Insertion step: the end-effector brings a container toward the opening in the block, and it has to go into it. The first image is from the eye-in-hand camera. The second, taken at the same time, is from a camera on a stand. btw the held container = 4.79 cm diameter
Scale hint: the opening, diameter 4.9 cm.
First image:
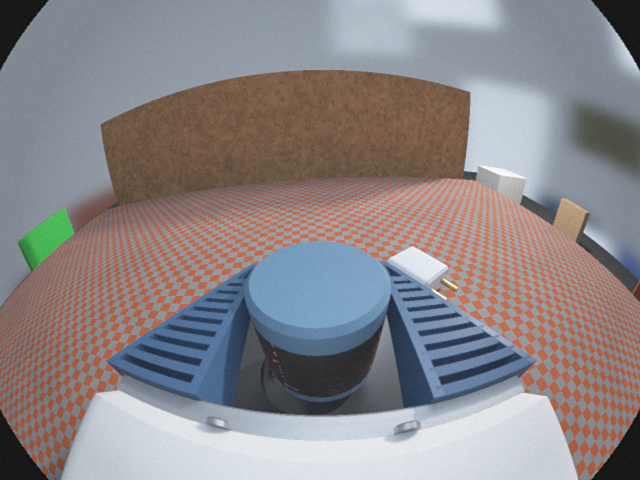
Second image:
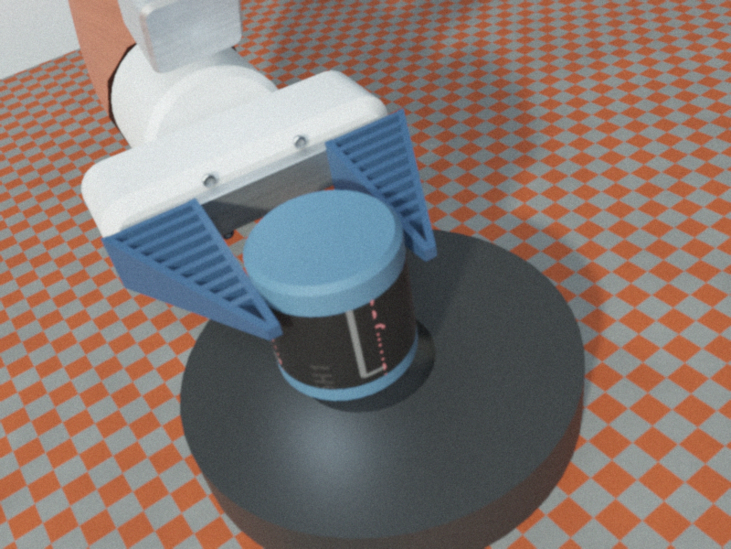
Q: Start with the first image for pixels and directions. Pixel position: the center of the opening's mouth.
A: (308, 372)
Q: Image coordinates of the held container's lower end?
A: (321, 357)
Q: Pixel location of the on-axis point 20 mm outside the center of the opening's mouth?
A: (305, 352)
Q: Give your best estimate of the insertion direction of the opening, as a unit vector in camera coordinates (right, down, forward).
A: [0.03, 0.86, 0.50]
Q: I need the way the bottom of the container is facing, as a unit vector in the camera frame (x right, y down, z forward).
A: [0.03, 0.88, 0.48]
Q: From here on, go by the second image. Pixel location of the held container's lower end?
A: (348, 347)
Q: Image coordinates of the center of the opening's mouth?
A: (366, 357)
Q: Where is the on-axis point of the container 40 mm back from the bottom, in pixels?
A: (326, 259)
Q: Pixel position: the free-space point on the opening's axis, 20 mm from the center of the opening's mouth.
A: (357, 317)
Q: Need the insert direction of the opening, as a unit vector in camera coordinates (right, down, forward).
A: [0.15, 0.74, 0.65]
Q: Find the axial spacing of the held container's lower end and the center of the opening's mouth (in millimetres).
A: 12 mm
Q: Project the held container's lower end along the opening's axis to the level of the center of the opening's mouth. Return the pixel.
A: (353, 370)
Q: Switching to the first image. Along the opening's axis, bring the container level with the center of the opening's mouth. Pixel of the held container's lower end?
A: (321, 367)
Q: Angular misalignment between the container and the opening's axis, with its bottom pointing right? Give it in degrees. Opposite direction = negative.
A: 0
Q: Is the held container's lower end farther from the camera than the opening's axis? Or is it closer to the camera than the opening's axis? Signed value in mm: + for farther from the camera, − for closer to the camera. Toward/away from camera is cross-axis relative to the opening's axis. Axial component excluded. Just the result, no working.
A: 2
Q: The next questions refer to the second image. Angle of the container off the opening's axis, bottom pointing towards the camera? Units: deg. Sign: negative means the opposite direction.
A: -1
